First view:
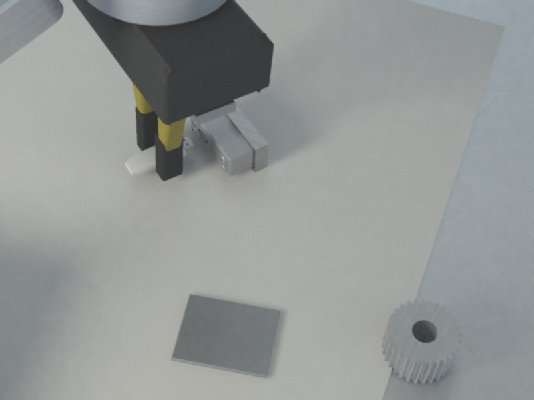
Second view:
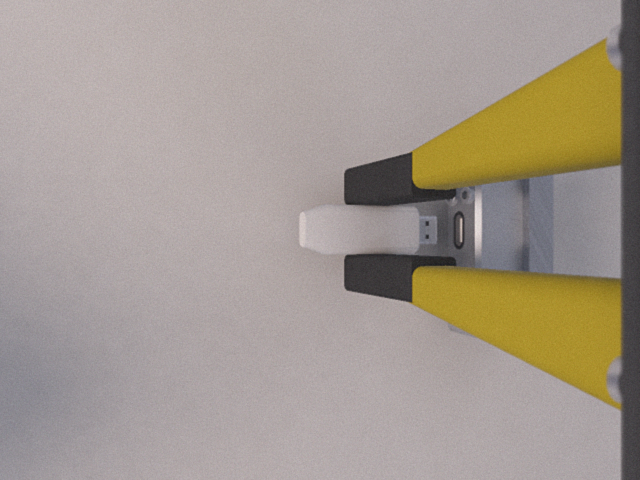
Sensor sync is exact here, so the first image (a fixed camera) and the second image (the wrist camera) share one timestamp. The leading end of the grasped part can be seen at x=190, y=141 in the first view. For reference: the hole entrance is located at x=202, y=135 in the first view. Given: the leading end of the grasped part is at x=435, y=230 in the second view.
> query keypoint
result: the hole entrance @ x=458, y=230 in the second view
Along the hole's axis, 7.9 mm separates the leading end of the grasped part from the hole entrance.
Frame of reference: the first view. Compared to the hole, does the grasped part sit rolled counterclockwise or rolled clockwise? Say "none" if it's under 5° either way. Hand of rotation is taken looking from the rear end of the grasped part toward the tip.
none

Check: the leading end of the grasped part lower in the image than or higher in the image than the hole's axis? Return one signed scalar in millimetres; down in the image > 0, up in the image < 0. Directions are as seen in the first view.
0.2

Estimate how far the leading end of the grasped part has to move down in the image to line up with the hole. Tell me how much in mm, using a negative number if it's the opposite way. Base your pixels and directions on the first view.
-0.2
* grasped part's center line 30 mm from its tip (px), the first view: x=144, y=162
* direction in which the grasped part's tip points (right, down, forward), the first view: [0.85, -0.41, 0.34]
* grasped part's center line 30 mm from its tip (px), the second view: x=336, y=229
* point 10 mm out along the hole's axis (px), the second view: x=428, y=230
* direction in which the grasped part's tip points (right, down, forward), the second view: [0.93, 0.00, 0.36]
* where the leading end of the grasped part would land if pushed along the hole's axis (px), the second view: x=458, y=230
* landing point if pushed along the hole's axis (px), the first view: x=202, y=136
